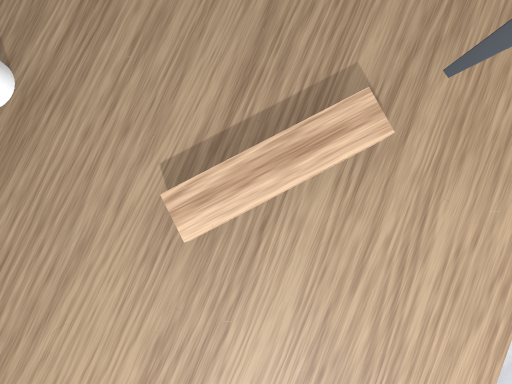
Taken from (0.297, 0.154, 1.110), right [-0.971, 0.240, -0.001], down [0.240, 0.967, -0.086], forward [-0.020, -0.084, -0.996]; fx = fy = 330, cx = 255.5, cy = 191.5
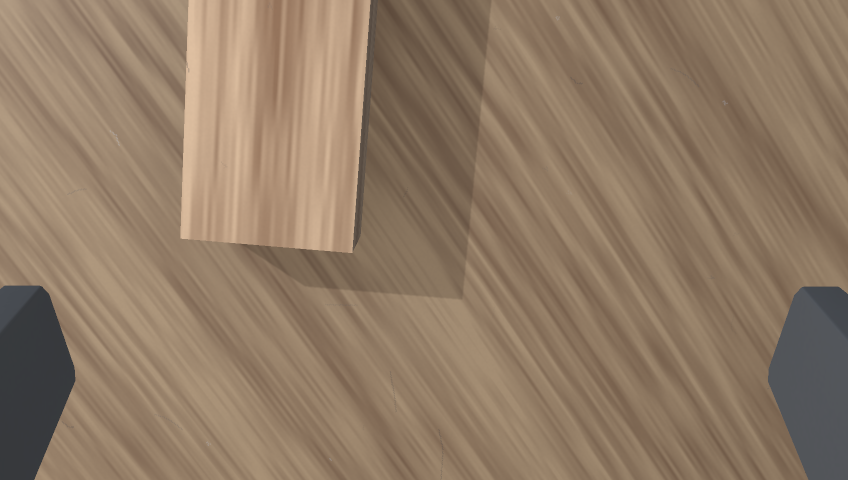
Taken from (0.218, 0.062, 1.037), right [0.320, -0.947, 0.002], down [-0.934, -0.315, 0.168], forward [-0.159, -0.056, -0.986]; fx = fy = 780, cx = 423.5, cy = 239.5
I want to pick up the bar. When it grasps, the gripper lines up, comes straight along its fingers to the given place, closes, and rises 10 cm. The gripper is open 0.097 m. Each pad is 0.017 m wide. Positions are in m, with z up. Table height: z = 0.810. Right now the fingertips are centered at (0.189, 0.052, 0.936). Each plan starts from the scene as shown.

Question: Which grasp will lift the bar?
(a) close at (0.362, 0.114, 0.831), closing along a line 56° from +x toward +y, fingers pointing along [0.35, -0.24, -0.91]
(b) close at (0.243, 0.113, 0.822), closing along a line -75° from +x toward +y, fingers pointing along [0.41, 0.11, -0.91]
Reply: (b)

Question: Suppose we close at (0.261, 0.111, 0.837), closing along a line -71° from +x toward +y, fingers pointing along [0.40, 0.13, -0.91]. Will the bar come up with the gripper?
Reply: Yes.

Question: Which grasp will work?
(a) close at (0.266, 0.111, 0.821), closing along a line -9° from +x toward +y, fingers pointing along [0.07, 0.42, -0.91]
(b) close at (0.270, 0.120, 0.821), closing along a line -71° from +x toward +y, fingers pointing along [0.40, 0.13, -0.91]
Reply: (b)

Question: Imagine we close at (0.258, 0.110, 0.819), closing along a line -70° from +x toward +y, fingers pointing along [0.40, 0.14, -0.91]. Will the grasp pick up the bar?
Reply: Yes

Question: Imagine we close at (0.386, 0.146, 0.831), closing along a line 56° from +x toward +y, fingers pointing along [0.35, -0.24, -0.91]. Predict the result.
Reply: A finger hits the bar on the way in.

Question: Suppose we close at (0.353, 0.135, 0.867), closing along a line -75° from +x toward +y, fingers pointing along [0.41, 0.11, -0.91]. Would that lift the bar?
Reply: No.

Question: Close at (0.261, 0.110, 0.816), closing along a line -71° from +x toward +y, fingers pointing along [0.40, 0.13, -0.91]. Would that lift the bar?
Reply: Yes

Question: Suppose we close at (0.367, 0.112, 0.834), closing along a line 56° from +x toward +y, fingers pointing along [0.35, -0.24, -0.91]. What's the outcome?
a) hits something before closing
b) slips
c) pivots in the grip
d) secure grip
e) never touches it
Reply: b

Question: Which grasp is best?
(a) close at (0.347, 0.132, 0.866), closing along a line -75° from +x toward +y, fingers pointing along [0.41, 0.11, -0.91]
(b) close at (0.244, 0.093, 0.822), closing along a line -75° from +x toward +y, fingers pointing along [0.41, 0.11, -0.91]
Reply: (b)
